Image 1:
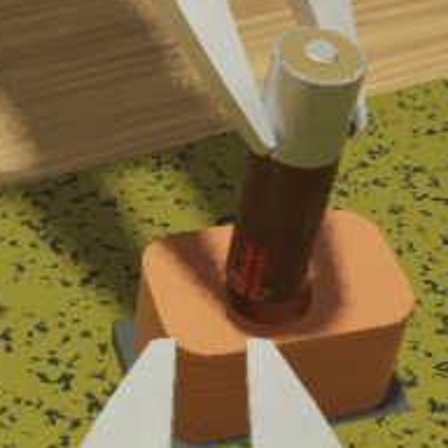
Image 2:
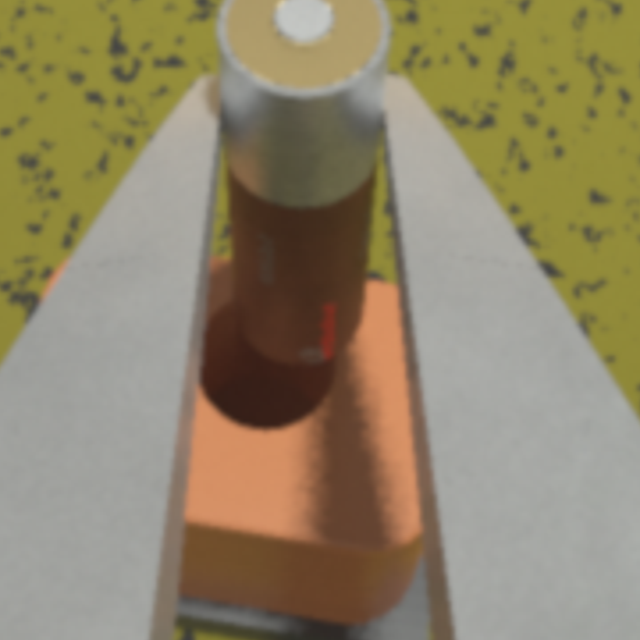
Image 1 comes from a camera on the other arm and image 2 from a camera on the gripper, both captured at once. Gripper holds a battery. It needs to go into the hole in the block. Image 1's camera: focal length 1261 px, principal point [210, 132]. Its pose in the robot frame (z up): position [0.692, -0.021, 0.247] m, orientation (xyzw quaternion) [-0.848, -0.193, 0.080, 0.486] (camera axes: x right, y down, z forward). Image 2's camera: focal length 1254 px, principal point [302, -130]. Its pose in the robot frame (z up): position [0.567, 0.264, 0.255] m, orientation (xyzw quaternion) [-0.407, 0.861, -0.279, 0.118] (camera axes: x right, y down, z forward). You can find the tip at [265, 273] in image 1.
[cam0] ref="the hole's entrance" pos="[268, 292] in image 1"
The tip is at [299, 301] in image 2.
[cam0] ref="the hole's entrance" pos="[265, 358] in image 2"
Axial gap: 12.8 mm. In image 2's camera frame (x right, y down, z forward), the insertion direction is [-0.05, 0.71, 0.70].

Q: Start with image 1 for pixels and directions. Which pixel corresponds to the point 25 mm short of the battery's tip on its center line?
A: [283, 202]
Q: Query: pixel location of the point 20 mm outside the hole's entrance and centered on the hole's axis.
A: [279, 239]
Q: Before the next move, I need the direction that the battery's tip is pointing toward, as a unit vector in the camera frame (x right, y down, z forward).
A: [-0.15, 0.76, 0.64]
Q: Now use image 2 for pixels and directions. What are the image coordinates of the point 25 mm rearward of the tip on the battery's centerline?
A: [300, 219]
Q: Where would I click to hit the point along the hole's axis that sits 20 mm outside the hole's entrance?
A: [269, 301]
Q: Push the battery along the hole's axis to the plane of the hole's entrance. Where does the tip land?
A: [295, 337]
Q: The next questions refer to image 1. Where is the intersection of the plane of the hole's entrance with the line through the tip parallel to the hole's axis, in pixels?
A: [258, 306]
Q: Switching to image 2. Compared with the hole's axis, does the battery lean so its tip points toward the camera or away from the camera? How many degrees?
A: 0°
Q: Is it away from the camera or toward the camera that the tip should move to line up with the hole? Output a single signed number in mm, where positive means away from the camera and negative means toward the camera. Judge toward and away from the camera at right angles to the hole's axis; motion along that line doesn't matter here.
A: -4
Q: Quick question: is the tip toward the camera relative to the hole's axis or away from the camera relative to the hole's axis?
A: Away
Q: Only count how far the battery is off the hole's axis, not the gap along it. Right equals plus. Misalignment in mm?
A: 5 mm
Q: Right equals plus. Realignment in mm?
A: -5 mm
